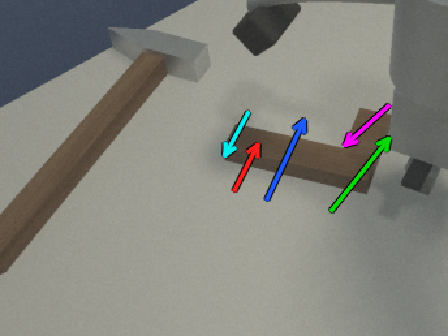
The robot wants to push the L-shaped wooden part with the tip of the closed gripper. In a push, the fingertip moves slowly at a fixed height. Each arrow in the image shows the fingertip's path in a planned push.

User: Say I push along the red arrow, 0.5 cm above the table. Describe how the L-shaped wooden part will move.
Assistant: It slides, and turns clockwise by about 20° (seen from above).
